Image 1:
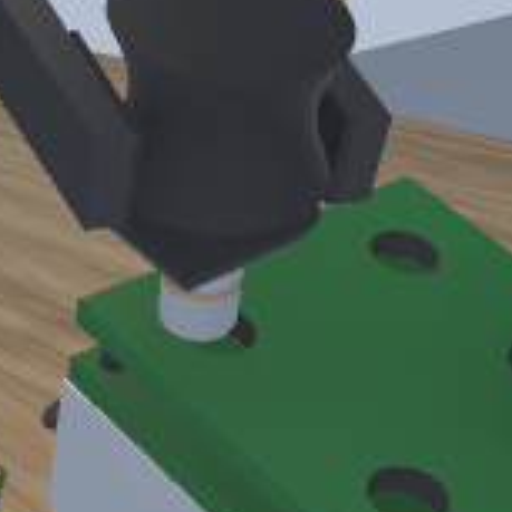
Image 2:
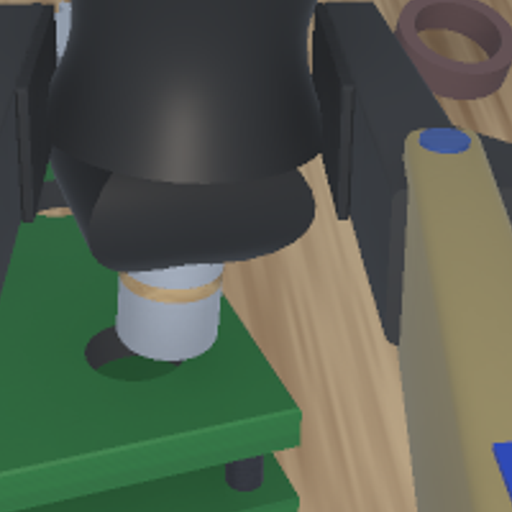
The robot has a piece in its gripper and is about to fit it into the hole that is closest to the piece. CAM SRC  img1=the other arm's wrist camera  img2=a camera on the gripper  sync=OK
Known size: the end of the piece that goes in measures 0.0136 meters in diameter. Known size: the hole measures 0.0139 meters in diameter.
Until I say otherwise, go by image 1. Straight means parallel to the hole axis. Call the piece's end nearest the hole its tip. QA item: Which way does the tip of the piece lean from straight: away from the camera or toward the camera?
The tip leans 2° away from the camera.
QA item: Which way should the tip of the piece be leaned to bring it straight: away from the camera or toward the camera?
The tip should be leaned 2° toward the camera.
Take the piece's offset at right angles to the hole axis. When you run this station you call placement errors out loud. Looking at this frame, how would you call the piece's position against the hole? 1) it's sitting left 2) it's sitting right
1
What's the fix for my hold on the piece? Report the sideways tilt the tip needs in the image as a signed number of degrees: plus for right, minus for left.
-4°
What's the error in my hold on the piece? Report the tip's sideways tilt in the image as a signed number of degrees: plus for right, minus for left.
4°
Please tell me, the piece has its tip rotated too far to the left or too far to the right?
Too far to the right.
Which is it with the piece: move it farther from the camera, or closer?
Move it farther from the camera, 2 mm.
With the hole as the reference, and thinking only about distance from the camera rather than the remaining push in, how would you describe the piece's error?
Closer to the camera than the target
